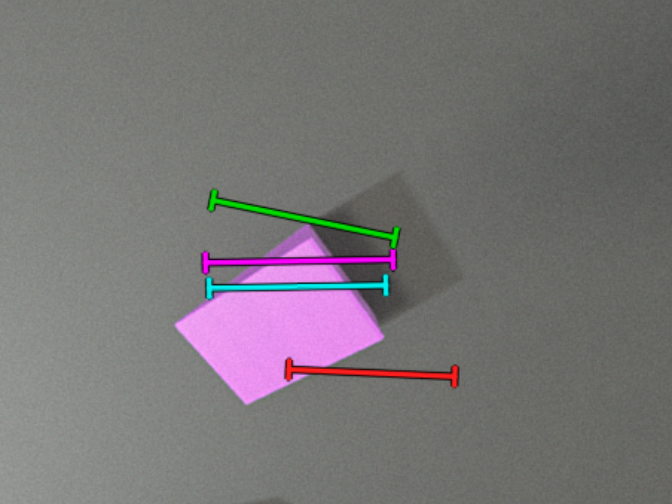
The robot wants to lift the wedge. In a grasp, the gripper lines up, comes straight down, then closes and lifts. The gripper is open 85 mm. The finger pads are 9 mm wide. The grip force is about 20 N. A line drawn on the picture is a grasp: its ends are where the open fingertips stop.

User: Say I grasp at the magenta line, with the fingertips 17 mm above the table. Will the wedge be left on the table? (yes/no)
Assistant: yes
